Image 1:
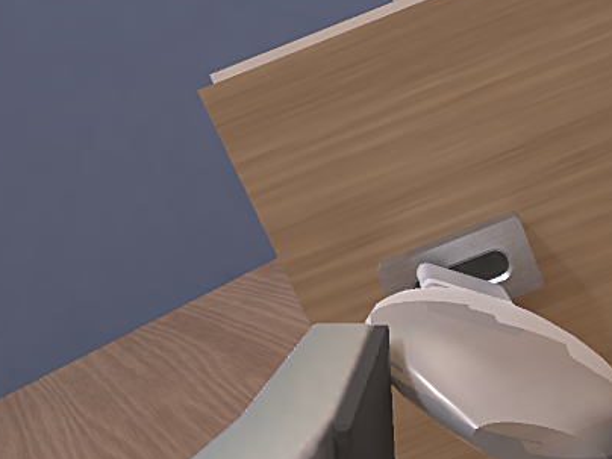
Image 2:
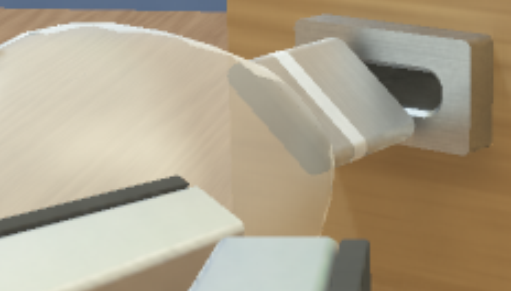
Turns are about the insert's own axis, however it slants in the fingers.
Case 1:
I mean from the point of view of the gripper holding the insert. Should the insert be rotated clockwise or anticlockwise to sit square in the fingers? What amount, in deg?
Anticlockwise, 20°

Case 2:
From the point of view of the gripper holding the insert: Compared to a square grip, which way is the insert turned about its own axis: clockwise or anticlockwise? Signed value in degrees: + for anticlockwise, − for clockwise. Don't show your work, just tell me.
-20

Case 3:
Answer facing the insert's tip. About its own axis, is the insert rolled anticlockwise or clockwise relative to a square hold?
Anticlockwise

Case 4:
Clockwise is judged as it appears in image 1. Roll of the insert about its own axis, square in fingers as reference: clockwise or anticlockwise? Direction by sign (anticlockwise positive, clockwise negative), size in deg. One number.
-20
